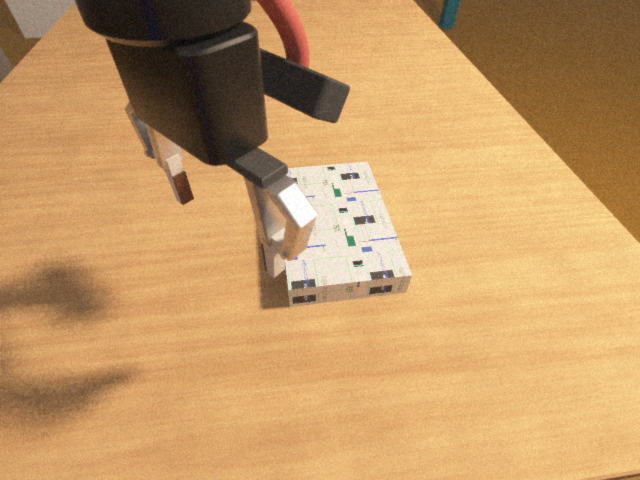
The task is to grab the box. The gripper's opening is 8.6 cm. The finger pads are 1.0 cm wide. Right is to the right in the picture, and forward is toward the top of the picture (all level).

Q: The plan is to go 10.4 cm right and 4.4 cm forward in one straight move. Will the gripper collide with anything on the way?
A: No
